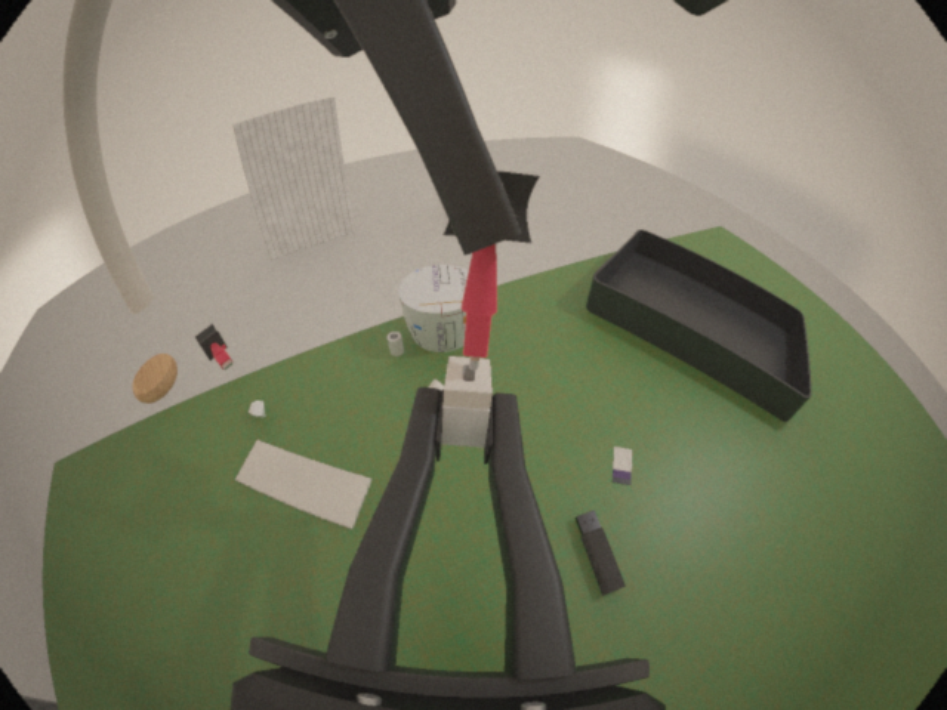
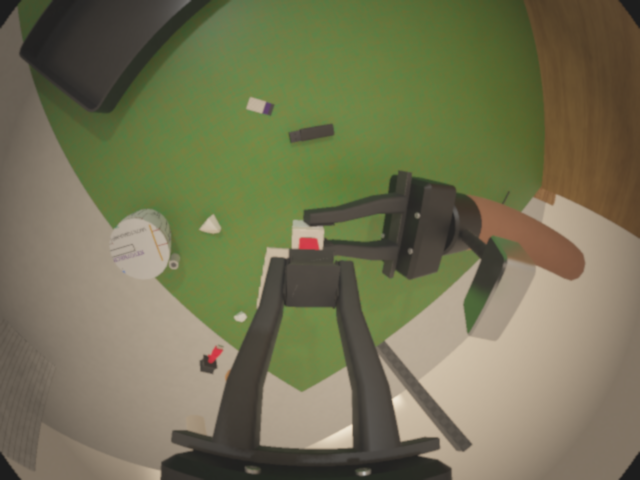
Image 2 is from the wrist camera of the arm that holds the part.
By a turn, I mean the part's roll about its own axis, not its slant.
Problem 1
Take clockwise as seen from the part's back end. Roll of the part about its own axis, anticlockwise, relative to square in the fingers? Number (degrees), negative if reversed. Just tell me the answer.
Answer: 0
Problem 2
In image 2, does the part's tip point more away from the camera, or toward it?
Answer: away
